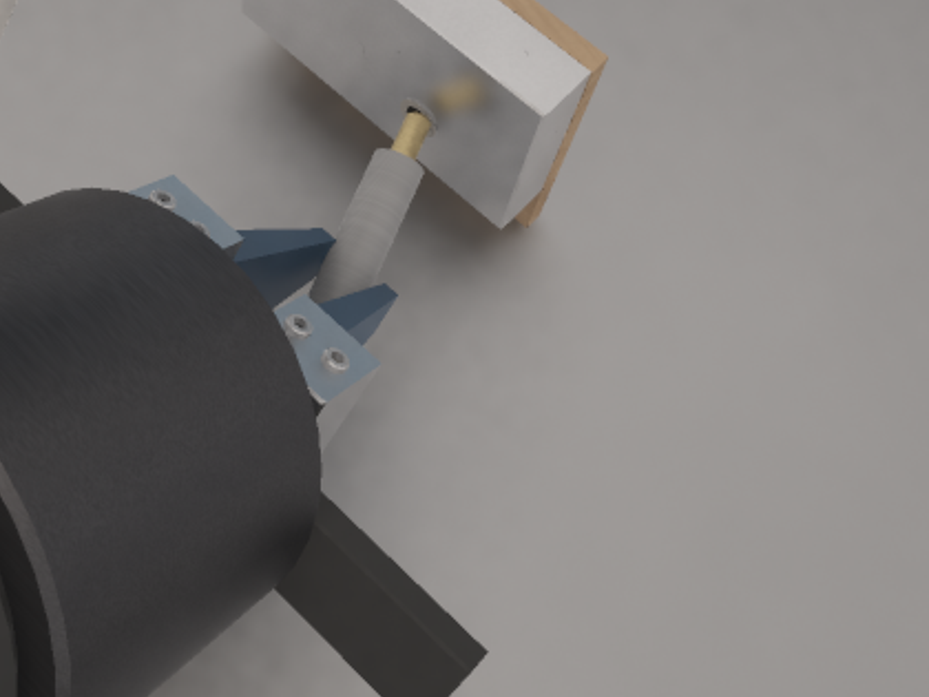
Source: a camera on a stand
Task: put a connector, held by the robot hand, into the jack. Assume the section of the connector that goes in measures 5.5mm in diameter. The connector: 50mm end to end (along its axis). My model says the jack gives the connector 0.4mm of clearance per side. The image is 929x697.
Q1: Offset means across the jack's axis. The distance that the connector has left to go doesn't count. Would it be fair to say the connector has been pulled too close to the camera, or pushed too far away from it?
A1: pulled
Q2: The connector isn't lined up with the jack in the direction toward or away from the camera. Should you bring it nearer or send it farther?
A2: Farther
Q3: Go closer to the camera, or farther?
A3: Farther.
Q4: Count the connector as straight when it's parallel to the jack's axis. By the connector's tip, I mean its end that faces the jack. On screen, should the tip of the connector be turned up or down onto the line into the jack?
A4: down
